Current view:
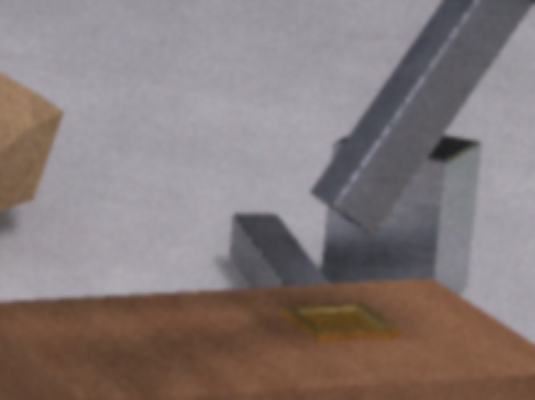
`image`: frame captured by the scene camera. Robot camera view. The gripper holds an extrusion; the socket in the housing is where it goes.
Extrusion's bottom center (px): (341, 213)
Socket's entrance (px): (340, 317)
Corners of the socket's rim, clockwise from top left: (300, 310), (354, 307), (381, 325), (326, 328)
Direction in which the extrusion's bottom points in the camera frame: [-0.57, 0.82, -0.02]
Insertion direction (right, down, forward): [-0.05, 0.96, 0.27]
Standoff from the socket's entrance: 19.3 mm
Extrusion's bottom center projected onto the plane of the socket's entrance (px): (332, 321)
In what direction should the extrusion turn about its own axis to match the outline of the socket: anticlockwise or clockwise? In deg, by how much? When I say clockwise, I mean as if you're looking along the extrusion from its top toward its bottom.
0 degrees
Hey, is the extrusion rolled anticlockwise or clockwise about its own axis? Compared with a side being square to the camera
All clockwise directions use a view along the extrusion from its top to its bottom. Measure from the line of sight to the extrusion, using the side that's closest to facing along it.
Anticlockwise
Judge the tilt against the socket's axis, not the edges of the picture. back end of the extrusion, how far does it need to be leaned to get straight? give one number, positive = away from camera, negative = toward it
-21°
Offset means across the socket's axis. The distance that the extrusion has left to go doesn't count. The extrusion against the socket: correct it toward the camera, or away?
away
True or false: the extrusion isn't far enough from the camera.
True
